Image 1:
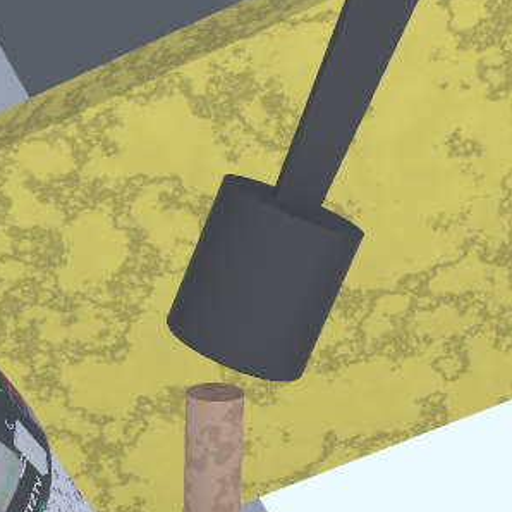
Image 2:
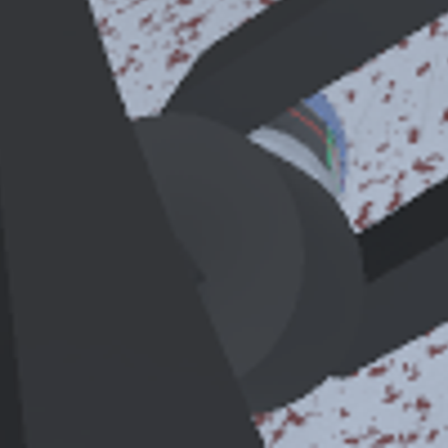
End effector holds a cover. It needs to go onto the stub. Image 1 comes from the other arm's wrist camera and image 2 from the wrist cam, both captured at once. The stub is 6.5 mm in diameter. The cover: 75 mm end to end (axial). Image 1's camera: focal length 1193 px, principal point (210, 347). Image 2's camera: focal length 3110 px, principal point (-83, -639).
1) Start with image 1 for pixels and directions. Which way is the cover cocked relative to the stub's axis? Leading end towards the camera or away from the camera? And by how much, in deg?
towards, 1°
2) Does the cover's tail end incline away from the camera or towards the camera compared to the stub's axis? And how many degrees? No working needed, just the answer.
away, 1°
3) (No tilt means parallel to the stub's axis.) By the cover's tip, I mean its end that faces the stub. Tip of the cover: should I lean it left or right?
Right.
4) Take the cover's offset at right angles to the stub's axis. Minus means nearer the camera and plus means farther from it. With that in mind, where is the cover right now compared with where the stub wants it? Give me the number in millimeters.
-2.2 mm
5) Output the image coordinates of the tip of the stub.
(215, 392)
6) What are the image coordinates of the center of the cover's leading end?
(233, 348)
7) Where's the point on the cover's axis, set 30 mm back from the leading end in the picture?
(345, 83)
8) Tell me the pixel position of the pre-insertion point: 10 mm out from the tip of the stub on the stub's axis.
(217, 304)
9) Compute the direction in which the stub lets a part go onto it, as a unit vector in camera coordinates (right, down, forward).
[-0.03, 0.96, 0.29]
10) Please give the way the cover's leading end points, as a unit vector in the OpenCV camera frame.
[-0.37, 0.89, 0.27]
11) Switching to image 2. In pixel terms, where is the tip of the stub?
(231, 306)
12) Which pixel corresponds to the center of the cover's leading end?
(239, 282)
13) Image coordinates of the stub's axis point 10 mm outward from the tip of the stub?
(223, 343)
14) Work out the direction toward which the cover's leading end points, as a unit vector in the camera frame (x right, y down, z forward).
[0.33, 0.36, 0.87]
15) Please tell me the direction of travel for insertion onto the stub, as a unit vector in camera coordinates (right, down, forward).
[0.15, 0.08, 0.99]
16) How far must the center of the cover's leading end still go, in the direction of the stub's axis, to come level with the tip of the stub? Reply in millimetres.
5.7 mm
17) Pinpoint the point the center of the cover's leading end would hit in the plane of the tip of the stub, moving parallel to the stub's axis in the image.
(244, 262)
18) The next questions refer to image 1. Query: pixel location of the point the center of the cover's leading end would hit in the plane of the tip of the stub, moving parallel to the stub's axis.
(231, 399)
